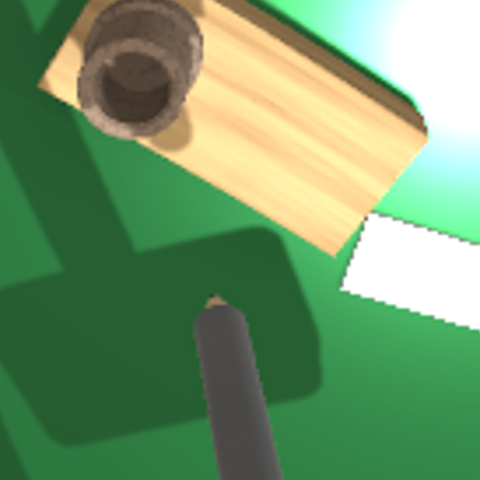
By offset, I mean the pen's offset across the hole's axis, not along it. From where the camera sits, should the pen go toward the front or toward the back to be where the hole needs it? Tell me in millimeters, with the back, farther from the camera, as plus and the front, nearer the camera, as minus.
-37 mm
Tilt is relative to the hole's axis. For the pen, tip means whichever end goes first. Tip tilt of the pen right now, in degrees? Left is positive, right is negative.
+8°
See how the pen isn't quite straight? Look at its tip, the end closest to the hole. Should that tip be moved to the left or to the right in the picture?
Right
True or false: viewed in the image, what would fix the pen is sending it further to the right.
False
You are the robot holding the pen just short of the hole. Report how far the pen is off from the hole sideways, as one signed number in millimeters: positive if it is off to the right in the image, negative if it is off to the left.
+26 mm
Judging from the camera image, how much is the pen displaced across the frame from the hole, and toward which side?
26 mm toward the right
